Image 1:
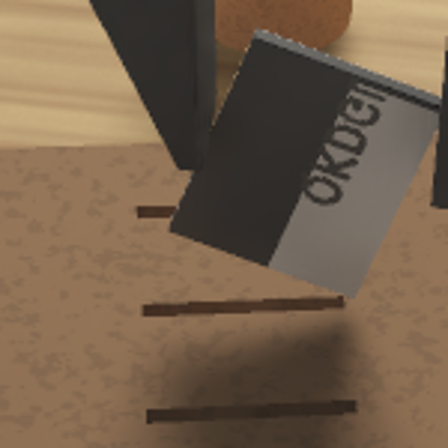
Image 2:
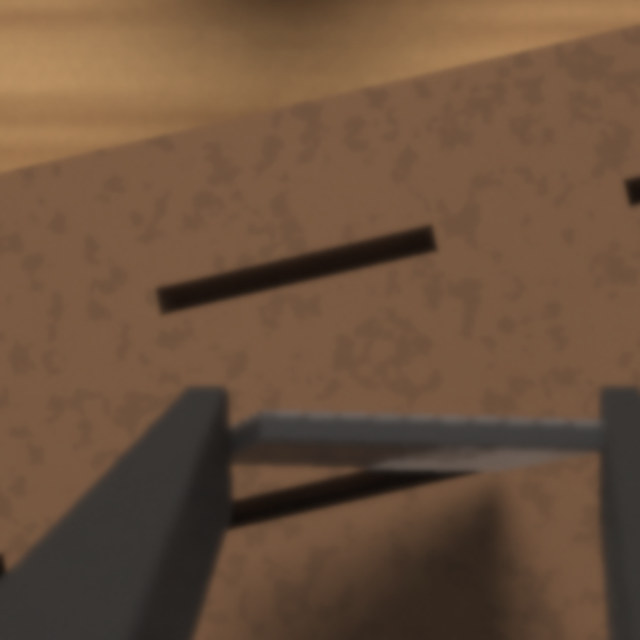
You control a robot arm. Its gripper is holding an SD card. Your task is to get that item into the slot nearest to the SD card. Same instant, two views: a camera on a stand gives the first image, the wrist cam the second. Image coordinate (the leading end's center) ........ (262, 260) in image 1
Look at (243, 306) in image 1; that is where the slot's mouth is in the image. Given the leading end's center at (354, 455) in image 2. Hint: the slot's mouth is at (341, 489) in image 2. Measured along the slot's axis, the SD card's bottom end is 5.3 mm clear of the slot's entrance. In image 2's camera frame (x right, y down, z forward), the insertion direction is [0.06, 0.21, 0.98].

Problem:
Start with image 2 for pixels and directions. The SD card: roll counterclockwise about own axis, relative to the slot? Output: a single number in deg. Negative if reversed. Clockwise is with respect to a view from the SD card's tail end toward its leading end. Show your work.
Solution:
Across its leading end, its midline runs from (354, 468) to (354, 442)
Matched to the slot, that would run from (356, 467) to (351, 442)
So it's rolled about 13° clockwise
Answer: -13

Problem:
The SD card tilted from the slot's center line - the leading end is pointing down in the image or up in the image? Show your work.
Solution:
Leading end at (354, 455)
30 mm back along its center line: (430, 432)
If it were straight, that would be at (294, 416)
The difference has a component of 15.4 px down in the image
At about 14.58 px/mm, that's 15.4 / 14.58 = 1.1 mm
Its tail end leans asin(1.1 / 30) = 2° that way, so its leading end points up in the image
Answer: up

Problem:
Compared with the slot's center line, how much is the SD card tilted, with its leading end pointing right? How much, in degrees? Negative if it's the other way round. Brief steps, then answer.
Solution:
Leading end at (354, 455)
30 mm back along its center line: (430, 432)
If it were straight, that would be at (294, 416)
The difference has a component of 133.4 px right
At about 14.48 px/mm, that's 133.4 / 14.48 = 9.2 mm
Its tail end leans asin(9.2 / 30) = 18° that way, so its leading end points left
Answer: -18

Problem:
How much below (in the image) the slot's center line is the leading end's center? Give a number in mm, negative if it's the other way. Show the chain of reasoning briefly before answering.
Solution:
Leading end at (354, 455), slot at (341, 489)
Gap along the axis ≈ 5.3 mm
Pushed straight in, it lands at (362, 460)
Its miss has a component of 29.1 px up in the image
Scale that way ≈ 12.02 px/mm
Offset = 29.1 / 12.02 = 2.4 mm
Answer: -2.4
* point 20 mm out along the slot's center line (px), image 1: (247, 173)
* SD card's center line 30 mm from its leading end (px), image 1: (346, 80)
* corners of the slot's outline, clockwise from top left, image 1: (141, 304), (343, 296), (345, 308), (141, 317)
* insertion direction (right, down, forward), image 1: [-0.09, 0.87, 0.48]
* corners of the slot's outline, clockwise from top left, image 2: (197, 508), (480, 442), (486, 471), (202, 536)
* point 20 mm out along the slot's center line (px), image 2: (303, 470)
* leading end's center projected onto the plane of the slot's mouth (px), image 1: (261, 295)

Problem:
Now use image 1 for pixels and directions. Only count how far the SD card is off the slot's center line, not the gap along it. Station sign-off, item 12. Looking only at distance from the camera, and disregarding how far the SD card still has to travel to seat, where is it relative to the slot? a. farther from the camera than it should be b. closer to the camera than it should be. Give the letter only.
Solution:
a

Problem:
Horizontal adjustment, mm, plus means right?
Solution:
-2.1 mm

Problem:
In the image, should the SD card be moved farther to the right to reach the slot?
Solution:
No
